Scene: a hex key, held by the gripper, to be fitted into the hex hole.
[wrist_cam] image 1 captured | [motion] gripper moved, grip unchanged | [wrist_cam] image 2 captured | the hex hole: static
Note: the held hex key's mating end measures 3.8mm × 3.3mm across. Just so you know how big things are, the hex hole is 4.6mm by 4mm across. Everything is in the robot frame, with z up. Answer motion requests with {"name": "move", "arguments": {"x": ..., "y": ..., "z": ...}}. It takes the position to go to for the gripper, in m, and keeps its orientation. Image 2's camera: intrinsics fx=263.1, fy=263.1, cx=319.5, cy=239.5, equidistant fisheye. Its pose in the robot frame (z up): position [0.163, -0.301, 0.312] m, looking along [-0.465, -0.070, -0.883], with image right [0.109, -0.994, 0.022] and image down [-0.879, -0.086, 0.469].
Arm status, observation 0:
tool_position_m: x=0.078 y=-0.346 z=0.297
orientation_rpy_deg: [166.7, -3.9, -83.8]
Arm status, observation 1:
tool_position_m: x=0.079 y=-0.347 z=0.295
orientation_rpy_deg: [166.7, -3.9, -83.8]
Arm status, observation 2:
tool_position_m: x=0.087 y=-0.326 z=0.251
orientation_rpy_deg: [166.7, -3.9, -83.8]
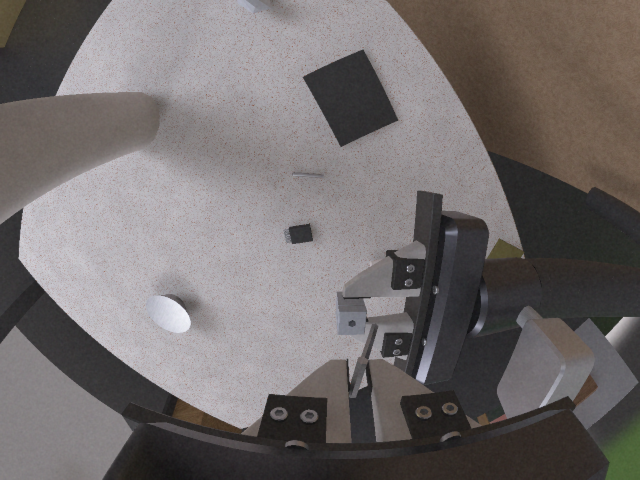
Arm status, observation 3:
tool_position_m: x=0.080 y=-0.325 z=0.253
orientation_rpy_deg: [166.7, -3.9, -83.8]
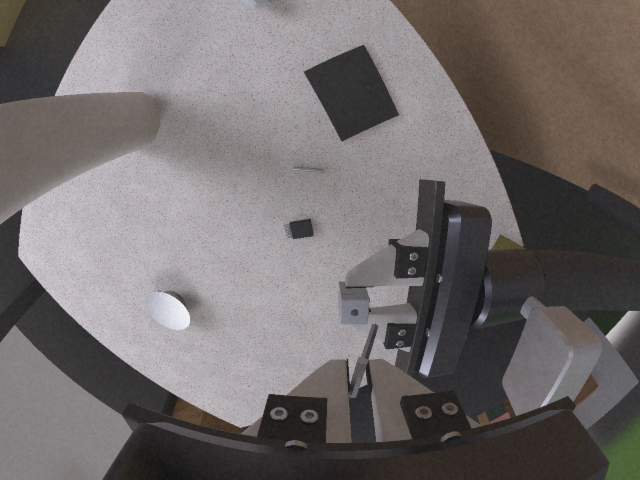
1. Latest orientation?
[166.7, -3.9, -83.8]
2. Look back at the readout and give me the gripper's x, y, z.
x=0.080 y=-0.325 z=0.253
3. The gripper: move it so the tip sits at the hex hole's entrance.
{"name": "move", "arguments": {"x": 0.079, "y": -0.317, "z": 0.243}}
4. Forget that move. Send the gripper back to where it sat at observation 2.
{"name": "move", "arguments": {"x": 0.087, "y": -0.326, "z": 0.251}}
